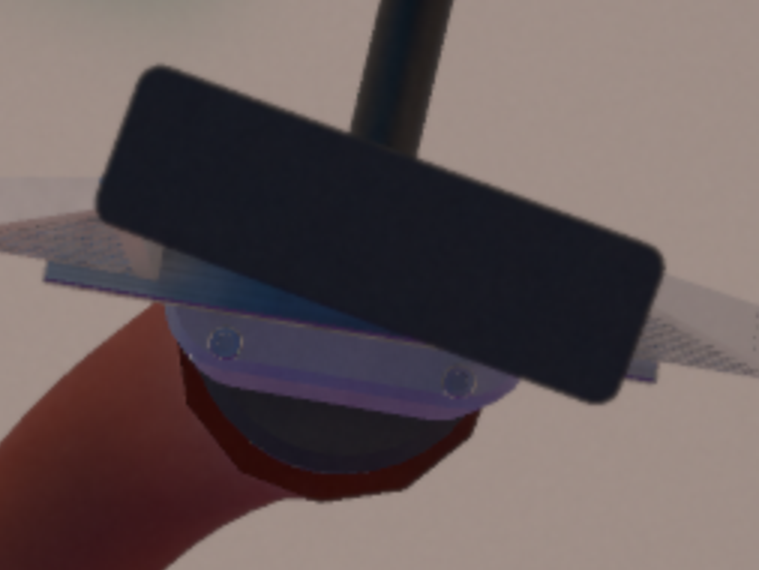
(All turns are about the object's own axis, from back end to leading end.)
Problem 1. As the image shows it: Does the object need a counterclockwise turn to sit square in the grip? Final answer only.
yes
